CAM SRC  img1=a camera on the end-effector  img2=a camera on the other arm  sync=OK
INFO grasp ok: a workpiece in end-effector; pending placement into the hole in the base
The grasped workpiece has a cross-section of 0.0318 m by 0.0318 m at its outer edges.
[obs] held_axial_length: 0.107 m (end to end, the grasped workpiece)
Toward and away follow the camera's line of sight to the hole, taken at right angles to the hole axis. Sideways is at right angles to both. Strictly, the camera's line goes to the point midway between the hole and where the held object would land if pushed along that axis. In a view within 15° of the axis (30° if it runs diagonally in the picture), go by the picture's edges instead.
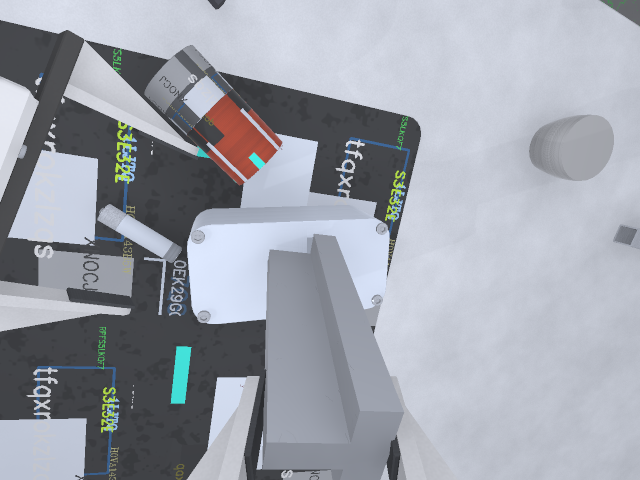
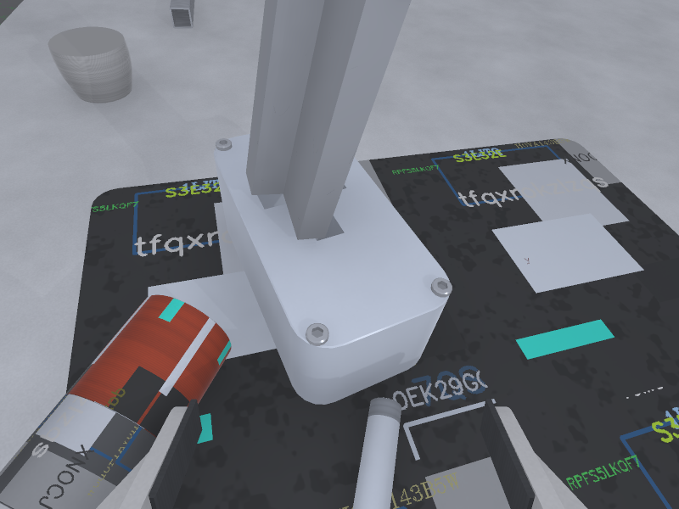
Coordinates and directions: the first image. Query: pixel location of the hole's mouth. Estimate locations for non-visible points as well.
[298, 267]
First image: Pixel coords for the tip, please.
[299, 260]
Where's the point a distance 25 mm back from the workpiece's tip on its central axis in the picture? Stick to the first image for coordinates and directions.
[303, 286]
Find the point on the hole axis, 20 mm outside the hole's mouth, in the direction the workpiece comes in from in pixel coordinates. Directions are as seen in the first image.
[306, 282]
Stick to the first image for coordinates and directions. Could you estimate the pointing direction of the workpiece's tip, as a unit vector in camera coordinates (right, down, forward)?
[-0.12, -0.40, 0.91]
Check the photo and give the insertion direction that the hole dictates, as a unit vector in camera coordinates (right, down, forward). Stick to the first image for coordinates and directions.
[-0.25, -0.27, 0.93]
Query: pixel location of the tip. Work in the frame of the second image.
[299, 203]
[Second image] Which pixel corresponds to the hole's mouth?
[311, 206]
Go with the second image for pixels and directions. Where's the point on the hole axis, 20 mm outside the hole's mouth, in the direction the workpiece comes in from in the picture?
[313, 160]
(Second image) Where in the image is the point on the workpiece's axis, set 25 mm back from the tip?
[314, 147]
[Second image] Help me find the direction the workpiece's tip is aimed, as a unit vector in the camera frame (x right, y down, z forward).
[-0.25, 0.59, 0.76]
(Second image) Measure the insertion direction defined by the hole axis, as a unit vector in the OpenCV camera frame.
[-0.08, 0.65, 0.75]
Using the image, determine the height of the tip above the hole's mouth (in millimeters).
3.1
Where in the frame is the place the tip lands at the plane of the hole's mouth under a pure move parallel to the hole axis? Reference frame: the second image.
[299, 209]
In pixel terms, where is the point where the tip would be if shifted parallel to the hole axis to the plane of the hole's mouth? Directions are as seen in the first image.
[298, 259]
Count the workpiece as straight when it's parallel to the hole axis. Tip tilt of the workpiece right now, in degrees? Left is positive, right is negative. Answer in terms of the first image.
-10°
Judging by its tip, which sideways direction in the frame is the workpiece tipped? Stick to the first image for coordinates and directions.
Right
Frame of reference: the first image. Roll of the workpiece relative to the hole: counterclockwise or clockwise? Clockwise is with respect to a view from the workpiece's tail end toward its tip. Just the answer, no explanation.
clockwise
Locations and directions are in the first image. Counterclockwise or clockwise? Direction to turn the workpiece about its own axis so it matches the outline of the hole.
counterclockwise
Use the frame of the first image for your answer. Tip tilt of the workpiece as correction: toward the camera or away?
As correction, the tip should be tilted 4° away from the camera.
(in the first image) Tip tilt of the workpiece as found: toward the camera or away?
As found, the tip is tilted 4° toward the camera.
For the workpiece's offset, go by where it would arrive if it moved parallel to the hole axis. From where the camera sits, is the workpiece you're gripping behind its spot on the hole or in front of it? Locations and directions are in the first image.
In front
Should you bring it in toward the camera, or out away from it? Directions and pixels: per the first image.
Out away from it
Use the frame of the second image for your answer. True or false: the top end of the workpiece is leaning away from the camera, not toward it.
False
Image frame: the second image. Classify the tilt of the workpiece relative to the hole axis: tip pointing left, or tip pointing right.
left
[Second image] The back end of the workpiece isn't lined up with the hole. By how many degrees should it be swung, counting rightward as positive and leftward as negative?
-10°
